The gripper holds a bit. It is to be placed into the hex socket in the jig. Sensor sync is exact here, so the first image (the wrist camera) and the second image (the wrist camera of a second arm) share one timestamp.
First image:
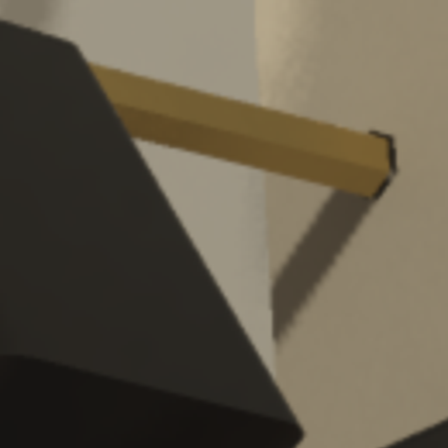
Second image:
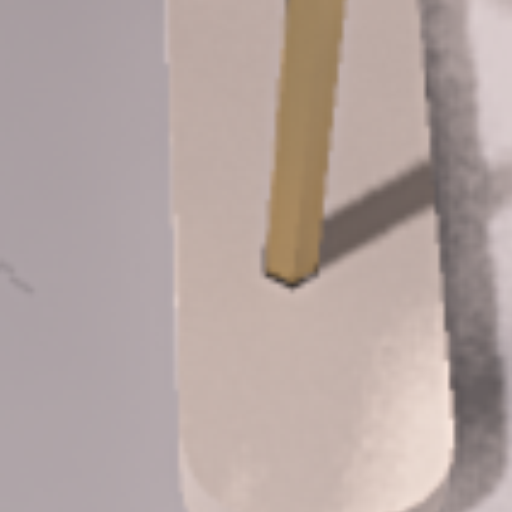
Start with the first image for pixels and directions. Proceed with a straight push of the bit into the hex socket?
Yes. It's lined up and straight, so guide it straight in.
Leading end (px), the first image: [372, 165]
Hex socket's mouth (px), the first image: [373, 165]
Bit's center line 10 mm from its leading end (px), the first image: [243, 133]
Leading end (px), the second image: [291, 260]
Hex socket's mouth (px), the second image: [291, 261]
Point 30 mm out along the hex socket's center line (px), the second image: [311, 41]
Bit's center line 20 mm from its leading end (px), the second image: [304, 118]
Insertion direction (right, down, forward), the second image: [-0.05, 0.50, 0.87]
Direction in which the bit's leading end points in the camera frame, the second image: [-0.05, 0.50, 0.87]
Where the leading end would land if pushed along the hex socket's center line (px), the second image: [290, 261]
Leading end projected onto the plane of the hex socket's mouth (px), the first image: [374, 166]

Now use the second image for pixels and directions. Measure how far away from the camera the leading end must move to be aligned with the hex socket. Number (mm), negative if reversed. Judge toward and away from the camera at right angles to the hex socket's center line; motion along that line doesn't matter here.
-0.1
